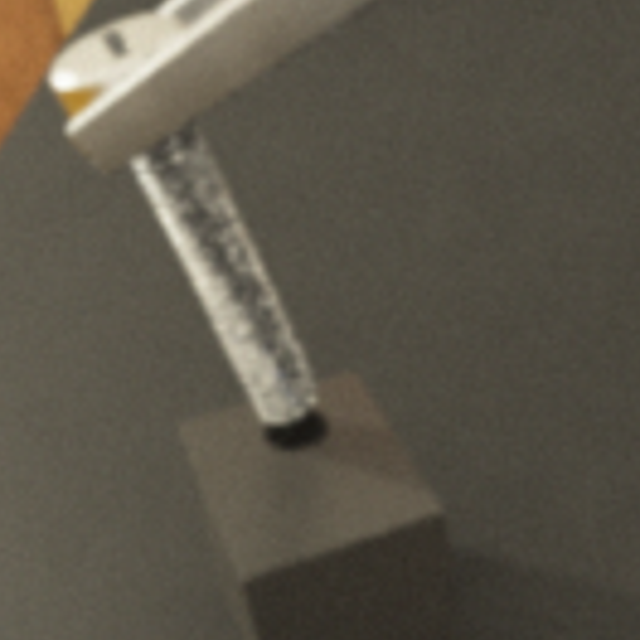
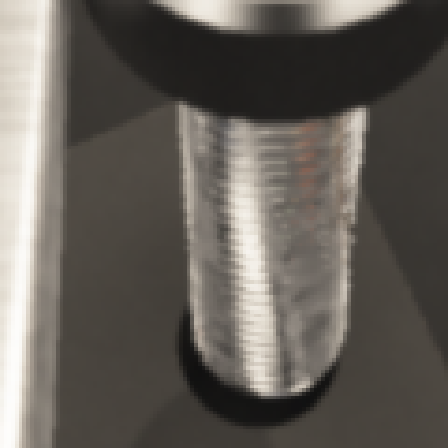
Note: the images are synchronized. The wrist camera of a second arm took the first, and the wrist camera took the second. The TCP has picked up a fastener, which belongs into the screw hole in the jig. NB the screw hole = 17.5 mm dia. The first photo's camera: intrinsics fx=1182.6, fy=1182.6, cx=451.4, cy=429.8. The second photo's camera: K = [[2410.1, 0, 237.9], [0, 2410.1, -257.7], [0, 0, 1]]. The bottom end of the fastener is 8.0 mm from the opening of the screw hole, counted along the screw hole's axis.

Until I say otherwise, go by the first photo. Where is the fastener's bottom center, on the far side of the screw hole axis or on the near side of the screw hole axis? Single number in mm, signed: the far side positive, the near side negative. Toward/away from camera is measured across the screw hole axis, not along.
1.1

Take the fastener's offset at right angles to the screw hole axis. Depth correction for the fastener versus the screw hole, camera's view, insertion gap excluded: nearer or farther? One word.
nearer

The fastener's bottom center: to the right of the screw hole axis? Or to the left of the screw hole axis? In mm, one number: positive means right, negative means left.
-0.6

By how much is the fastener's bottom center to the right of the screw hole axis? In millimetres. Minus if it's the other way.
-0.6

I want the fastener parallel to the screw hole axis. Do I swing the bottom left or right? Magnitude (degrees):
12.2 deg left

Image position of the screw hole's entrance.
(296, 429)

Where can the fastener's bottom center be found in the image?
(289, 403)

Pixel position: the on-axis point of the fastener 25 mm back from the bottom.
(252, 326)

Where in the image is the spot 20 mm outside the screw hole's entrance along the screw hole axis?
(284, 367)

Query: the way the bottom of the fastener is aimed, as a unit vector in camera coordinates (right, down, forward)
[0.28, 0.74, 0.62]

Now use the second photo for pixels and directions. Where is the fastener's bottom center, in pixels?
(269, 325)

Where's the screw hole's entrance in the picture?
(259, 343)

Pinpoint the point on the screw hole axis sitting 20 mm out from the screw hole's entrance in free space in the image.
(263, 317)

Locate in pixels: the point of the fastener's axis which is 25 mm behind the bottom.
(270, 233)

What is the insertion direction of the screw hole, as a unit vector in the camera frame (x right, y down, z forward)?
[-0.01, 0.36, 0.93]

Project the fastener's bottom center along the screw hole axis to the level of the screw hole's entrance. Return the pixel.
(267, 336)

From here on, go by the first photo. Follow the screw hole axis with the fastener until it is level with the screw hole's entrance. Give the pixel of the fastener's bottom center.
(294, 427)

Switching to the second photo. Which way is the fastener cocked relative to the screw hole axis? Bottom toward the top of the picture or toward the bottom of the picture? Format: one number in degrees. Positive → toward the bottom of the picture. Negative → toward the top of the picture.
12.3

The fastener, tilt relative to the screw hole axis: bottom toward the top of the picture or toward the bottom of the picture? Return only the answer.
down
